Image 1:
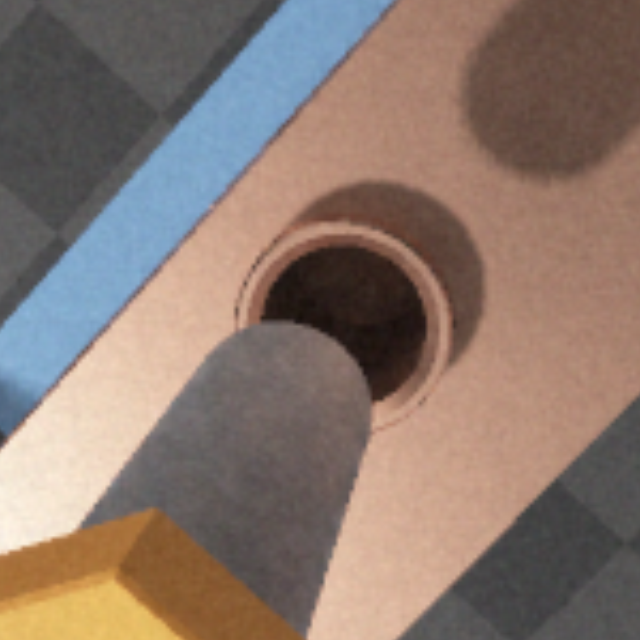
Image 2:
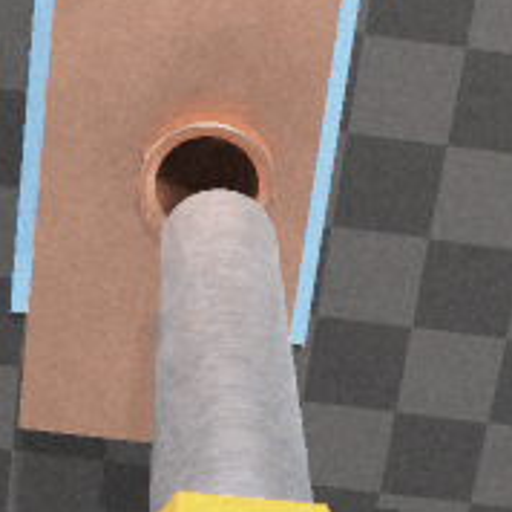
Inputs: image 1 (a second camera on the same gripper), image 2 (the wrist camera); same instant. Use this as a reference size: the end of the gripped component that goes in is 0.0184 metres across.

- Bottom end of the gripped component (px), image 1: (279, 413)
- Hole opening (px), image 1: (342, 330)
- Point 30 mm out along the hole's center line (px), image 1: (324, 390)
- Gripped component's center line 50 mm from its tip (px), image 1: (209, 550)
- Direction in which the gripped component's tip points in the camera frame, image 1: [0.08, -0.27, 0.96]
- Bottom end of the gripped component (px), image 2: (218, 243)
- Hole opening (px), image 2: (206, 188)
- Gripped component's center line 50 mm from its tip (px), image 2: (226, 400)
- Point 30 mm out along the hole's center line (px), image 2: (203, 255)
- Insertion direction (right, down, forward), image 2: [0.00, -0.37, 0.93]
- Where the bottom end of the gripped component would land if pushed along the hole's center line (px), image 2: (220, 170)
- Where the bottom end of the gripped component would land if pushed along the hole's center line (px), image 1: (306, 342)

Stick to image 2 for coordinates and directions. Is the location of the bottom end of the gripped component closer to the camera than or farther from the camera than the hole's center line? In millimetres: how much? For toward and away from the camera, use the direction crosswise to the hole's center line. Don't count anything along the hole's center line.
Closer, 3.7 mm

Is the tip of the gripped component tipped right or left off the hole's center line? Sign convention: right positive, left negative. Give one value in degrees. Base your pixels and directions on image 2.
-2

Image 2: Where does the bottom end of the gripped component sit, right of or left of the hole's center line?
Right

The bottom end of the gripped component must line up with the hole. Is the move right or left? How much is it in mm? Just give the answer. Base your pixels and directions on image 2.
Left, 2.4 mm

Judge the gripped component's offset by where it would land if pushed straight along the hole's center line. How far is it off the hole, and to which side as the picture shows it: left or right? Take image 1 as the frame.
4.1 mm to the left

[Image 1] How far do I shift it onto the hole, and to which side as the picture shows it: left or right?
4.1 mm to the right
